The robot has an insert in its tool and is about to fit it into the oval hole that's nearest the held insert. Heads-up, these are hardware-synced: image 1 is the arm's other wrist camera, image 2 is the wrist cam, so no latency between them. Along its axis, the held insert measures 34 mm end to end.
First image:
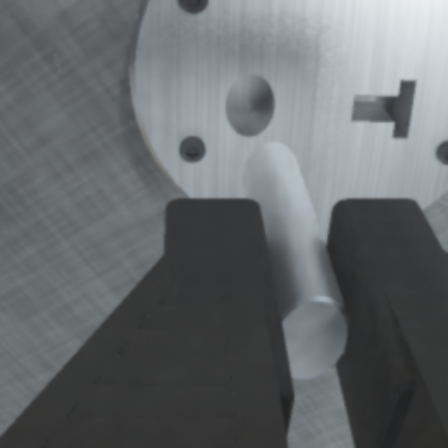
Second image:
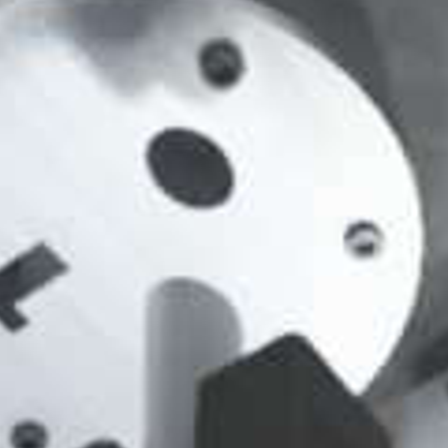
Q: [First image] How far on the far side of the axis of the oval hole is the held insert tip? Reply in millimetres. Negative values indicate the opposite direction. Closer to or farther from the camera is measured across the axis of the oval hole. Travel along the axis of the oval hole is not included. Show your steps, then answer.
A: The first image: tip at (270, 176), oval hole at (250, 106)
The second image: tip at (194, 317), oval hole at (190, 169)
Let g be the gap along the axis, d the offset away from the first image's camera, and s the offset to the right in the first image
s ≈ 0.1 mm
In the first image it looks 10.3 mm out along the axis: 0.38 g + 0.92 d = 10.3
In the second image it looks 13.9 mm out along the axis: 0.52 g - 0.54 d + 0.66 s = 13.9
Solving: g = 26.8 mm, d = 0.1 mm
Answer: 0.1
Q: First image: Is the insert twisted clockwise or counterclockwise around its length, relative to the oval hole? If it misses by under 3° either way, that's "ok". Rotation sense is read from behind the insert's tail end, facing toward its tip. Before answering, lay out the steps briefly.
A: Across its tip, its midline runs from (242, 176) to (297, 176)
Matched to the oval hole, that would run from (242, 176) to (297, 176)
So it's rolled about 0°
Answer: ok
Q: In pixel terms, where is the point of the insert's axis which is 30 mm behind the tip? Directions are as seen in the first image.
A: (304, 314)
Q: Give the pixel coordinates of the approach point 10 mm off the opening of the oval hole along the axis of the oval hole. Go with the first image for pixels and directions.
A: (256, 128)
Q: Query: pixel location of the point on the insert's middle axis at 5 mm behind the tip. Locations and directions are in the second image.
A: (195, 351)
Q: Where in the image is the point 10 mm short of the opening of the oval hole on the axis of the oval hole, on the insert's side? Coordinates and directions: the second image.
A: (192, 219)
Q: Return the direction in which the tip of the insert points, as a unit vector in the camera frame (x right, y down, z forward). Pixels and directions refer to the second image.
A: [-0.02, -0.61, 0.79]
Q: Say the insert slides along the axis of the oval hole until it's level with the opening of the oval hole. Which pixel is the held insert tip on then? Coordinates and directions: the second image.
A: (188, 169)
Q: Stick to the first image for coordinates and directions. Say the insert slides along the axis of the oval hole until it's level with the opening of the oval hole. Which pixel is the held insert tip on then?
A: (251, 106)
